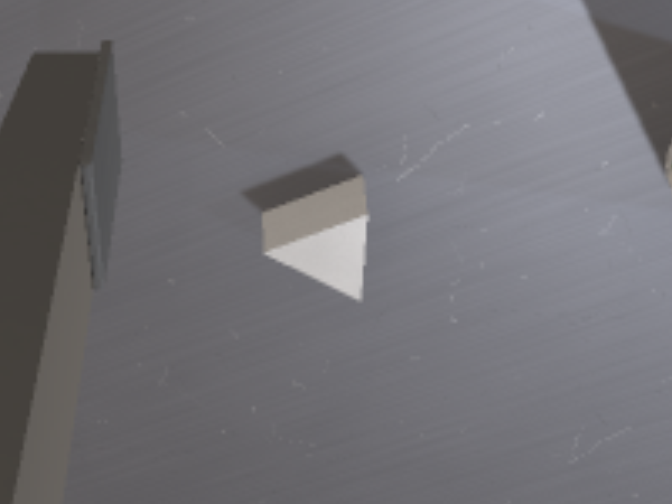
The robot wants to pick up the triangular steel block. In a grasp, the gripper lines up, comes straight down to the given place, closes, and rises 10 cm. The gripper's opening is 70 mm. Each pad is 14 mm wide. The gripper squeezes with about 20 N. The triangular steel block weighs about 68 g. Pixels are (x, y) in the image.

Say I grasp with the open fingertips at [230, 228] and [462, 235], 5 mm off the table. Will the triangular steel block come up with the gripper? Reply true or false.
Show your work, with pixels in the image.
Way in: clear.
The fingers overlap it by 12 mm from their tips.
Width at the pads: 29 mm
Once gripped, the pads press on it head-on.
Weight: about 68 g
Center of mass: [329, 236], 4 mm horizontally from the middle of where it's gripped
The pads can hold that.
Answer: true
